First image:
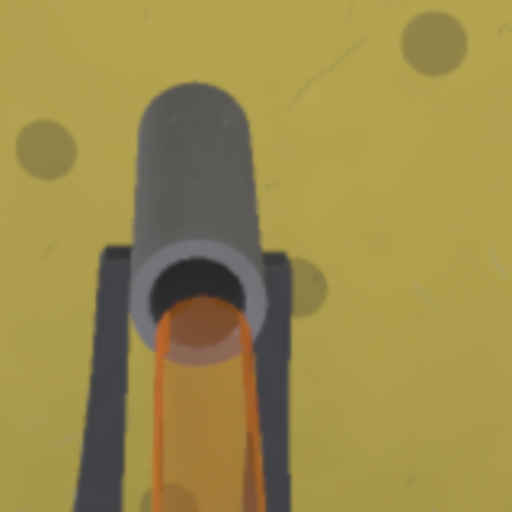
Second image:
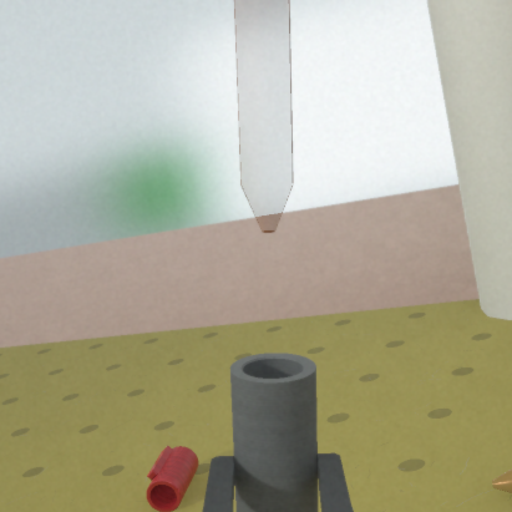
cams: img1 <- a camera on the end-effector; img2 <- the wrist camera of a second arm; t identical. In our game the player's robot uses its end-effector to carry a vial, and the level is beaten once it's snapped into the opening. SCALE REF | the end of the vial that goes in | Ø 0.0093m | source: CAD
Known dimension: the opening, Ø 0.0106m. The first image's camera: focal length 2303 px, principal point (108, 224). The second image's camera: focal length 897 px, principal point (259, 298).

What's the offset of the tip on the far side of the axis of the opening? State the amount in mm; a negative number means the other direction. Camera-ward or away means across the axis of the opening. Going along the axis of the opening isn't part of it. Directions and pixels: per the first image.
-8.5
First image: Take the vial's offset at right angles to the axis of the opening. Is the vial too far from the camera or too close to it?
Too close to the camera, by 8.5 mm.
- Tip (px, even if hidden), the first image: (202, 308)
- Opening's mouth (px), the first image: (198, 303)
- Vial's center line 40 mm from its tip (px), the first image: (207, 490)
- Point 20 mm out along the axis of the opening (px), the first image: (199, 377)
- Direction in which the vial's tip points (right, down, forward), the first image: [0.03, -0.34, 0.94]
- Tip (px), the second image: (268, 231)
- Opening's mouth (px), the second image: (273, 367)
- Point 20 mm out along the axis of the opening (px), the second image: (269, 255)
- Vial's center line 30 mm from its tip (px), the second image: (263, 56)
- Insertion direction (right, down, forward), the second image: [0.03, 0.96, 0.27]
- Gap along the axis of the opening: 22.4 mm
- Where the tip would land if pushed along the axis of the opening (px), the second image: (271, 351)
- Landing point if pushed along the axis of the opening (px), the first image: (200, 230)
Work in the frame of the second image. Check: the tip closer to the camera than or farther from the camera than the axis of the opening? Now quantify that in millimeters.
Farther, 8.6 mm
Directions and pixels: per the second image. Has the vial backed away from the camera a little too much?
Yes
